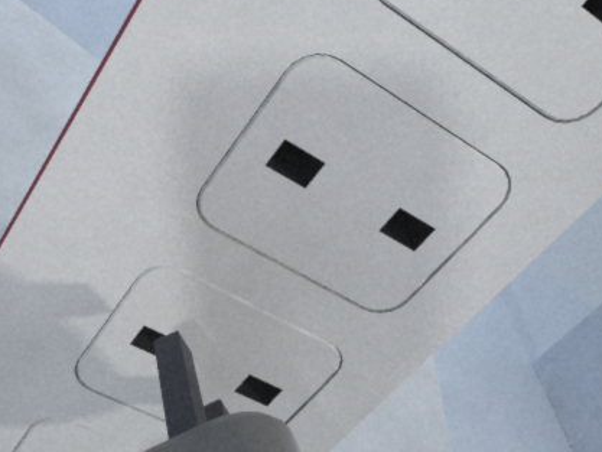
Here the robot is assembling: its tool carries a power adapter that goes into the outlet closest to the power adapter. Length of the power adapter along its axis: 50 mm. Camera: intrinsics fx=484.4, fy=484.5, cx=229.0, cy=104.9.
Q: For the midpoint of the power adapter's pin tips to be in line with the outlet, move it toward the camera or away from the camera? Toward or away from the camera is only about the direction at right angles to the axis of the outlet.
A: away
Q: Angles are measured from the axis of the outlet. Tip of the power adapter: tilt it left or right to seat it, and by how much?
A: Right by 15.4°
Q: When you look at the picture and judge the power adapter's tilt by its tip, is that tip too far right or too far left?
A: The tip is too far left.
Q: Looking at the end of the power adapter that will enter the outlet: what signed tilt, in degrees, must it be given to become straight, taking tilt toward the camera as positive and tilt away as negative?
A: -6.7°
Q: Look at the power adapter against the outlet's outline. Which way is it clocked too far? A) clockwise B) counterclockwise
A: A
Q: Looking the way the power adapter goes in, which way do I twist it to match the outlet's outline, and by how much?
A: Counterclockwise, 39.0°
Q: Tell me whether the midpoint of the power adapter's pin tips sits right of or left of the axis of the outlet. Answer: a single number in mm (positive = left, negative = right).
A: 2.2
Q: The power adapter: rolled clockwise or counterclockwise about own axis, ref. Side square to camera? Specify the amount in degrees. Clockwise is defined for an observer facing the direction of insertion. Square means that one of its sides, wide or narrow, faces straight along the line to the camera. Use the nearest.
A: counterclockwise, 11.8°
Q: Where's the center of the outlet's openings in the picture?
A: [208, 367]
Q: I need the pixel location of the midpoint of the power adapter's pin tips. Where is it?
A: [195, 379]
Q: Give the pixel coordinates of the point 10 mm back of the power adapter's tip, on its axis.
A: [209, 442]
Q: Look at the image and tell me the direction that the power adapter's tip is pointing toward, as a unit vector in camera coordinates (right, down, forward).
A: [-0.27, -0.47, 0.84]
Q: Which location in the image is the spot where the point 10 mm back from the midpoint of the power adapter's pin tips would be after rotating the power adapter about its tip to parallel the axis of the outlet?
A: [191, 439]
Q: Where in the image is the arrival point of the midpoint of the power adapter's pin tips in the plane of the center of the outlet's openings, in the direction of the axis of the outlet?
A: [197, 350]
